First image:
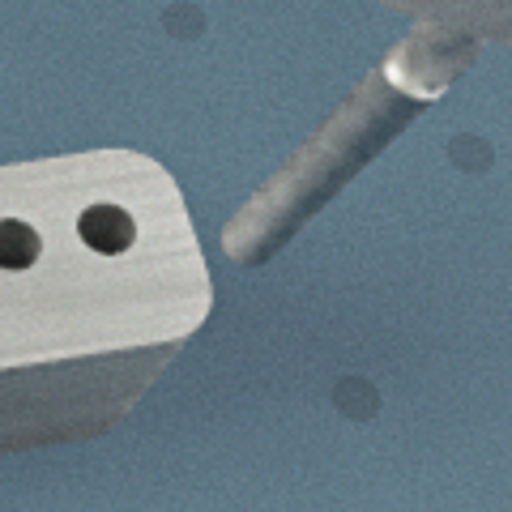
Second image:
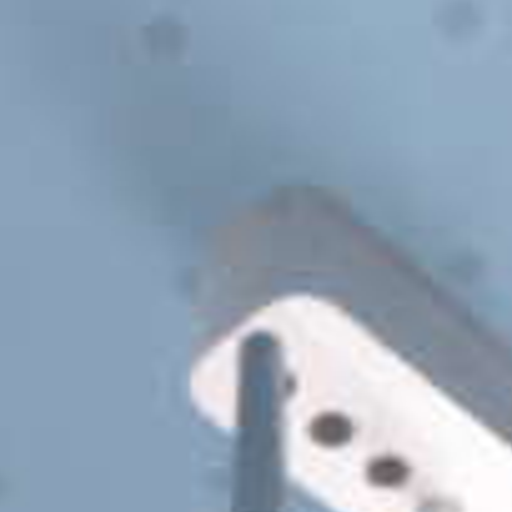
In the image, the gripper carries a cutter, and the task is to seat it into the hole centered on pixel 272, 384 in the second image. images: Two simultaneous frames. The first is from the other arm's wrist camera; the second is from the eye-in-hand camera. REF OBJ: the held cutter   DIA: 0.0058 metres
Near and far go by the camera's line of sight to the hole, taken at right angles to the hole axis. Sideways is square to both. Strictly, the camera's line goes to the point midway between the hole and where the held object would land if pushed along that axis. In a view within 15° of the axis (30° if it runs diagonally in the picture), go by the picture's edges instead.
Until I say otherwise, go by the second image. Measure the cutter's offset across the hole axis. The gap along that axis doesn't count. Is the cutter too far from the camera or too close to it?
Too close to the camera, by 12.6 mm.
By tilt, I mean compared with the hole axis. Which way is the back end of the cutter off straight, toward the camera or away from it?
Toward the camera, by 3°.
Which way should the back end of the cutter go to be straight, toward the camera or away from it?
Away from the camera, by 3°.
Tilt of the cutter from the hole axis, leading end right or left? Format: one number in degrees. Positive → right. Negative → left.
-1
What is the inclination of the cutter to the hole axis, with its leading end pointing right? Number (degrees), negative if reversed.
-1
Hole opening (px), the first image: (107, 228)
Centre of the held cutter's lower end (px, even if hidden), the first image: (246, 243)
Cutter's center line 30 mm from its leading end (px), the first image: (388, 98)
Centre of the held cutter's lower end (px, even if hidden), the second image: (262, 347)
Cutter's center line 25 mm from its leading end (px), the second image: (259, 482)
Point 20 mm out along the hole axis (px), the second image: (269, 491)
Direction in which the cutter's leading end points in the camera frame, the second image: [-0.05, -0.37, 0.93]
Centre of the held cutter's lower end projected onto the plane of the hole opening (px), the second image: (264, 303)
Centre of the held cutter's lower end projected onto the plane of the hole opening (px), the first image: (215, 281)
